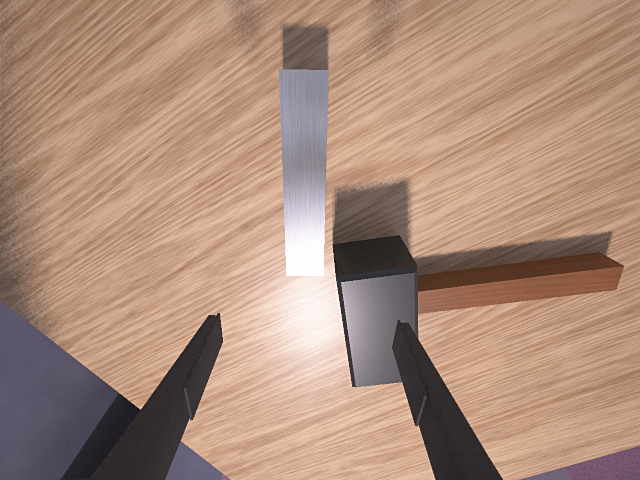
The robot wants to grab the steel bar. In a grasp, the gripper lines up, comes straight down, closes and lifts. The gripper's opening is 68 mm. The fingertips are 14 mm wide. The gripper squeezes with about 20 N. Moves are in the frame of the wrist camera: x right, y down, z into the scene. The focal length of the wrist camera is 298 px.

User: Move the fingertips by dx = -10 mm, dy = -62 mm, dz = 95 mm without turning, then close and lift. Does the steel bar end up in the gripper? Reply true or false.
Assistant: true

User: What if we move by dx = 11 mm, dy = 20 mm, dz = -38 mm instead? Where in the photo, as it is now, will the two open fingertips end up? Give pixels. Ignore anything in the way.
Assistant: (214, 447) and (470, 453)

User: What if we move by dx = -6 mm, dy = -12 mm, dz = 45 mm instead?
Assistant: (238, 281) and (363, 286)

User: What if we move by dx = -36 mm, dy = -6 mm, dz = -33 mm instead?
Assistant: (51, 340) and (295, 348)

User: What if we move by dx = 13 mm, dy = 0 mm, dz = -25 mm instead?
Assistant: (237, 351) and (455, 358)
